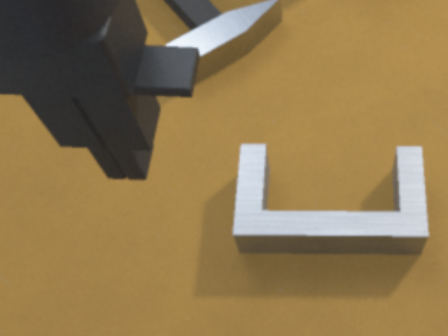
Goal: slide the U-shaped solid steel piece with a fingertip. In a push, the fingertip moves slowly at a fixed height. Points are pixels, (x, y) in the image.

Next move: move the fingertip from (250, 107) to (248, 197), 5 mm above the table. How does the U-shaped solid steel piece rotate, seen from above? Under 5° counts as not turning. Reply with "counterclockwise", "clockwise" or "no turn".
counterclockwise
